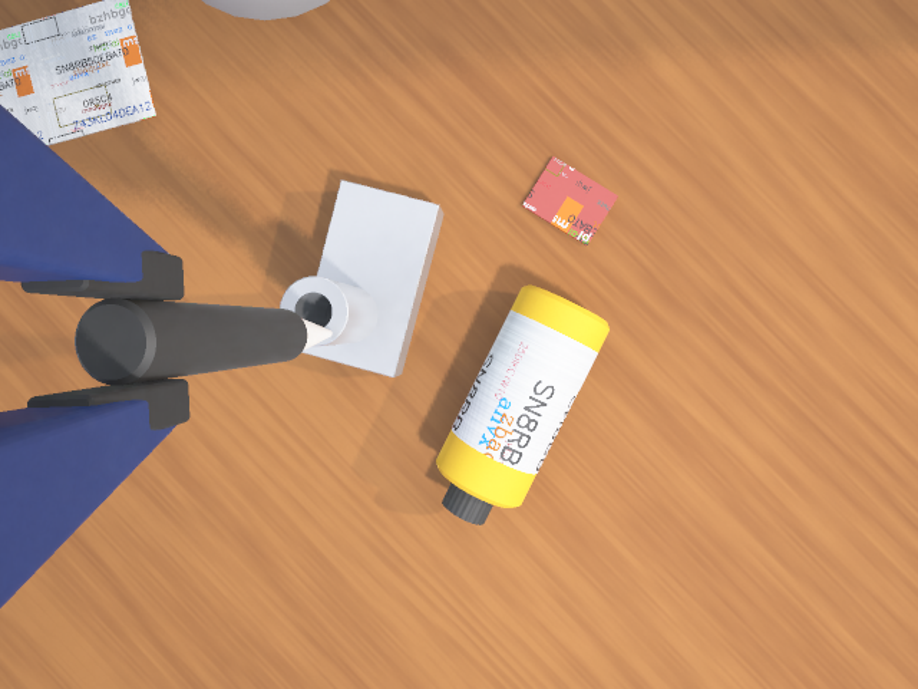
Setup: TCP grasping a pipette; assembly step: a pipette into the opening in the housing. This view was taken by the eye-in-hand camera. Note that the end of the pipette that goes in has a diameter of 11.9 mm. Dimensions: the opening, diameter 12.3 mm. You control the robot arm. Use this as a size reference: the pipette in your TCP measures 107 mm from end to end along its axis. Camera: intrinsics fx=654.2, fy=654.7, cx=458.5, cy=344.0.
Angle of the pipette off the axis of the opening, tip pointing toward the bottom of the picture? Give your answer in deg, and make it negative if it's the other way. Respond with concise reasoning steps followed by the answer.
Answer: Tip at (328, 333)
50 mm back along its center line: (263, 336)
If it were straight, that would be at (273, 335)
The difference has a component of 1.2 px toward the bottom of the picture
At about 4.15 px/mm, that's 1.2 / 4.15 = 0.3 mm
Its tail end leans asin(0.3 / 50) = 0° that way
Final answer: 0

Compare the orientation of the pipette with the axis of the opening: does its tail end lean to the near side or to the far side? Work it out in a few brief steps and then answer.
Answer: Tip at (328, 333)
50 mm back along its center line: (263, 336)
If it were straight, that would be at (273, 335)
The difference has a component of 10.7 px to the far side
At about 4.06 px/mm, that's 10.7 / 4.06 = 2.6 mm
Its tail end leans asin(2.6 / 50) = 3° that way, so its tip points to the near side
Final answer: far side

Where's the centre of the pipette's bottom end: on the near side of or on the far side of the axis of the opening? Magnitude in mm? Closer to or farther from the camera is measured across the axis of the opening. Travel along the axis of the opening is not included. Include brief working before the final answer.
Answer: Tip at (328, 333), opening at (313, 311)
Gap along the axis ≈ 2.0 mm
Pushed straight in, it lands at (330, 333)
Its miss has a component of 17.3 px to the near side
Scale that way ≈ 3.07 px/mm
Offset = 17.3 / 3.07 = 5.6 mm
Final answer: near side, 5.6 mm

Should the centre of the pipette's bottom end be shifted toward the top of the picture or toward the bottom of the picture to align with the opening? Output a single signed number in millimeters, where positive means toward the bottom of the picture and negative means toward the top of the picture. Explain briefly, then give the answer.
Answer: Tip at (328, 333), opening at (313, 311)
Gap along the axis ≈ 2.0 mm
Pushed straight in, it lands at (330, 333)
Its miss has a component of 21.4 px toward the bottom of the picture
Scale that way ≈ 3.13 px/mm
Offset = 21.4 / 3.13 = 6.8 mm
Final answer: -6.8
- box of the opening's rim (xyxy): [294, 292, 332, 330]
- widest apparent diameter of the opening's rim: 38 px
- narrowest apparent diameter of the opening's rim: 37 px
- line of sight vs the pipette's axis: 18 deg
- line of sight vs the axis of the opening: 16 deg
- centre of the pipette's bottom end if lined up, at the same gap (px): (311, 311)
